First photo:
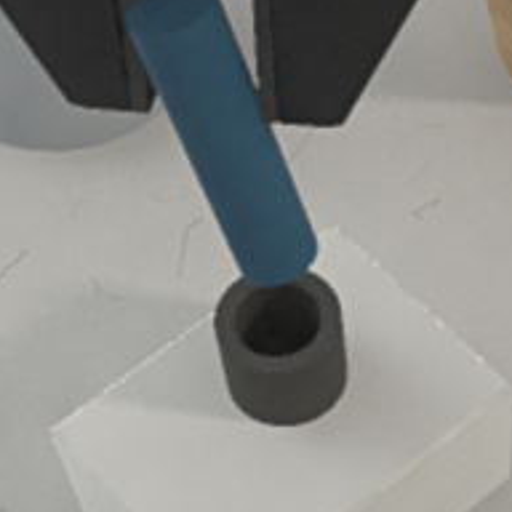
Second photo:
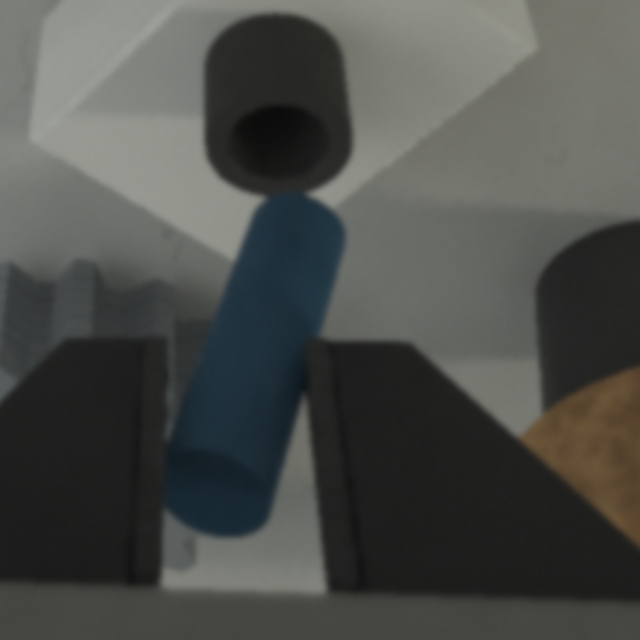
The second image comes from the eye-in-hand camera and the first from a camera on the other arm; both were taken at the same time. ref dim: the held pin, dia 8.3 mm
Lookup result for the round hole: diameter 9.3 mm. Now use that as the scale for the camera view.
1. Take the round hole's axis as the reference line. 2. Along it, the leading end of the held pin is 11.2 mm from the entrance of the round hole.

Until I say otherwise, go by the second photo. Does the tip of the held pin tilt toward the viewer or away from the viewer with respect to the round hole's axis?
Away

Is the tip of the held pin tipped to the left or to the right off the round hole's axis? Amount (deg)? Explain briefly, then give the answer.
Tip at [297, 232]
30 mm back along its center line: [214, 486]
If it were straight, that would be at [320, 541]
The difference has a component of 101.1 px to the left
At about 14.46 px/mm, that's 101.1 / 14.46 = 7.0 mm
Its rear end leans asin(7.0 / 30) = 13° that way, so its tip points to the right
=> Right, 13°
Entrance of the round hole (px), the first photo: [277, 317]
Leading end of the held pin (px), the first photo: [278, 255]
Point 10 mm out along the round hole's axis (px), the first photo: [268, 262]
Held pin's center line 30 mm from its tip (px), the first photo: [174, 12]
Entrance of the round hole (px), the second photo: [278, 145]
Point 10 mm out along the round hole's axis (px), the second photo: [283, 223]
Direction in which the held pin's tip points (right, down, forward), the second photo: [0.34, -0.49, 0.80]
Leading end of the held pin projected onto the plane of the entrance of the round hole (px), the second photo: [290, 144]
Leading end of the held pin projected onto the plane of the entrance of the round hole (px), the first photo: [288, 318]
